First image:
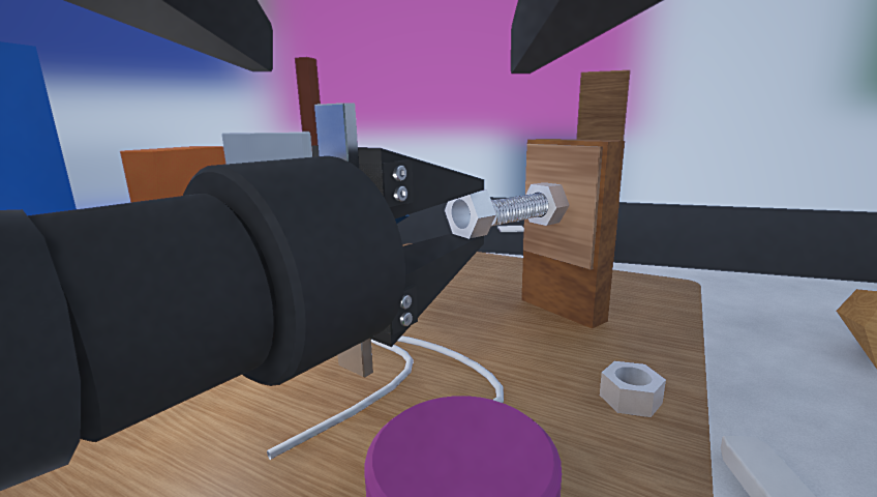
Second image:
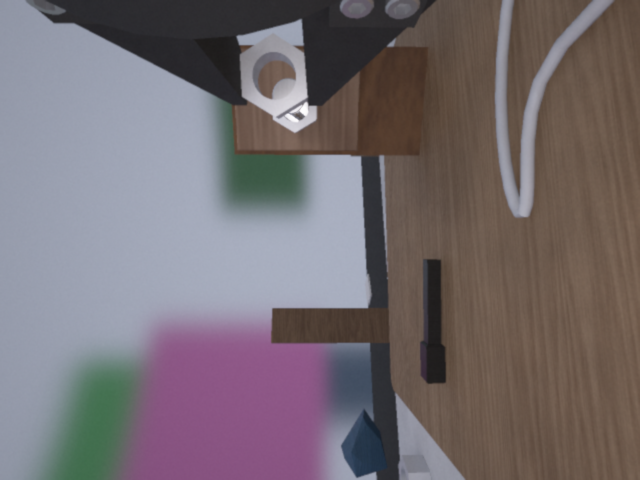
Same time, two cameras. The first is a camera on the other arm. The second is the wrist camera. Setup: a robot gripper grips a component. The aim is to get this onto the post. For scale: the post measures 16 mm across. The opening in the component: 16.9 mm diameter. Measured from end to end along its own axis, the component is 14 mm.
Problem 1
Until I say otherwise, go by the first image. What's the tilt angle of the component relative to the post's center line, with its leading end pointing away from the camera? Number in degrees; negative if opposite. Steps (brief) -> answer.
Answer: If it were straight, the component would be seen about 50° from end-on
It's seen about 50° from end-on
Its tail end leans 50 - 50 = 0°
Answer: 0
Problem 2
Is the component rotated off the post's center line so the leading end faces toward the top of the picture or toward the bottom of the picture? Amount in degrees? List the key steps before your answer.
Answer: Leading end at [478, 210]
10 mm back along its center line: [465, 213]
If it were straight, that would be at [465, 213]
The difference has a component of 0.0 px toward the top of the picture
At about 1.77 px/mm, that's 0.0 / 1.77 = 0.0 mm
Its tail end leans asin(0.0 / 10) = 0° that way
Answer: 0°
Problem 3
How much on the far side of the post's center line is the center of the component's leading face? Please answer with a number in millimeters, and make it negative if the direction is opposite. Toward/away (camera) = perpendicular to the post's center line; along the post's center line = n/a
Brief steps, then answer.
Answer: Leading end at [478, 210], post at [488, 213]
Gap along the axis ≈ 11.3 mm
Pushed straight on, it lands at [493, 208]
Its miss has a component of 5.5 px nearer to the camera
Scale that way ≈ 1.12 px/mm
Offset = 5.5 / 1.12 = 4.9 mm
Answer: -4.9
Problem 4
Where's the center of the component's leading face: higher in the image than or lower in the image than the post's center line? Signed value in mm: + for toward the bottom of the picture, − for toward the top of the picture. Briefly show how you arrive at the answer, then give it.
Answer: Leading end at [478, 210], post at [488, 213]
Gap along the axis ≈ 11.3 mm
Pushed straight on, it lands at [493, 208]
Its miss has a component of 4.4 px toward the top of the picture
Scale that way ≈ 1.67 px/mm
Offset = 4.4 / 1.67 = 2.6 mm
Answer: -2.6
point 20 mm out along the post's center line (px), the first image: [462, 218]
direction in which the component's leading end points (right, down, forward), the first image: [0.79, -0.18, 0.58]
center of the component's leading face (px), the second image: [277, 82]
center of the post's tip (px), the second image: [289, 96]
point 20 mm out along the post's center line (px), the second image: [285, 89]
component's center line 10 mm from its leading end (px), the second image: [275, 78]
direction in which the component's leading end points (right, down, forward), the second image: [-0.02, -0.28, 0.96]
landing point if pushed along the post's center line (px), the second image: [280, 86]
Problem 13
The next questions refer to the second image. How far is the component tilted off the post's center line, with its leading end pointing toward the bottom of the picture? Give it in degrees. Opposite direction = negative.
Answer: 0
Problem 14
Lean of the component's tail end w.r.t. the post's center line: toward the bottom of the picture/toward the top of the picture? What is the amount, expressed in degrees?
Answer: 0°
